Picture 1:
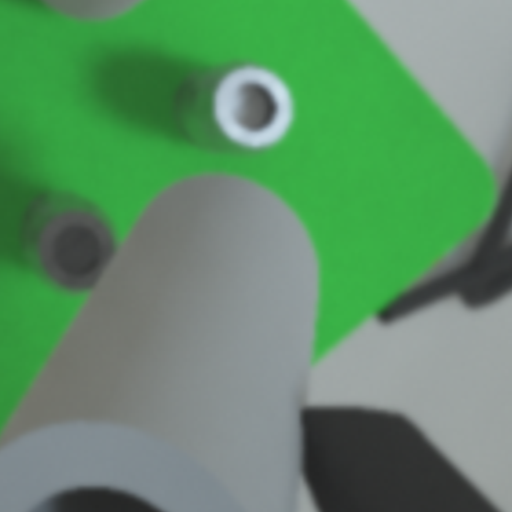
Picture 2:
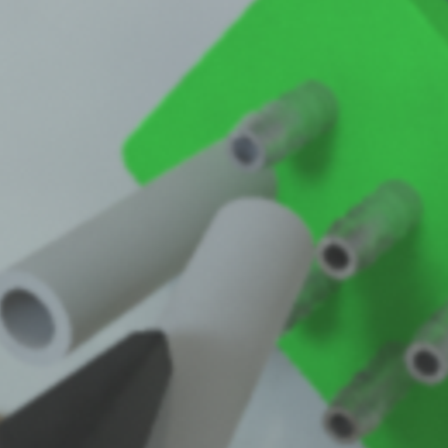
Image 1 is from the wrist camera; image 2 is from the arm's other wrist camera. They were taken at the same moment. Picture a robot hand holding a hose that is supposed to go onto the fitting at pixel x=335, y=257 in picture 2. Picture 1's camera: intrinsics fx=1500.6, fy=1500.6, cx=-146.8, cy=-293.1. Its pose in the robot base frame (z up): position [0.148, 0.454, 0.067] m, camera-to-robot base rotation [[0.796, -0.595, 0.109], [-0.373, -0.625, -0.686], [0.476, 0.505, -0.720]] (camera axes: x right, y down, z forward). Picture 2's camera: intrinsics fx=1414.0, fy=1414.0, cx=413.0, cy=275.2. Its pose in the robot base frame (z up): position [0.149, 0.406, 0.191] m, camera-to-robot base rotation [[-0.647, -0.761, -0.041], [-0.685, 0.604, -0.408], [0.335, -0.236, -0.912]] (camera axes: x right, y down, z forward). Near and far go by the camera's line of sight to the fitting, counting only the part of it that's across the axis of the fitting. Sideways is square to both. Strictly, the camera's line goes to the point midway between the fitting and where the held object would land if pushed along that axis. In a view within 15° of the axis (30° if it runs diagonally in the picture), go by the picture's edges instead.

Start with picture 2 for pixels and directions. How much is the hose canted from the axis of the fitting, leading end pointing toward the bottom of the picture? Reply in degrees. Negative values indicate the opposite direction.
-17

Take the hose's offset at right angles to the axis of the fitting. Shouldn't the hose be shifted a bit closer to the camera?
No

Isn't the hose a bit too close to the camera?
Yes
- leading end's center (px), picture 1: [222, 268]
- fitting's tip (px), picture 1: [76, 250]
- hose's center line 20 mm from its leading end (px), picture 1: [194, 349]
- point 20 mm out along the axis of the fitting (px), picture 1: [96, 270]
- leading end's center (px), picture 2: [263, 240]
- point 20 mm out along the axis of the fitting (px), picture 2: [264, 317]
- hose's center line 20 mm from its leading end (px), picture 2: [212, 342]
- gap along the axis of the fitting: 17.0 mm
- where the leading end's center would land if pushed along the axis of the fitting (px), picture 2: [325, 193]
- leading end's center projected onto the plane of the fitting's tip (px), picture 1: [189, 250]

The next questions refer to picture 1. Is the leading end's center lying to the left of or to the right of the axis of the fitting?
right

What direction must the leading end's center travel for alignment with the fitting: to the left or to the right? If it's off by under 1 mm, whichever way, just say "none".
left
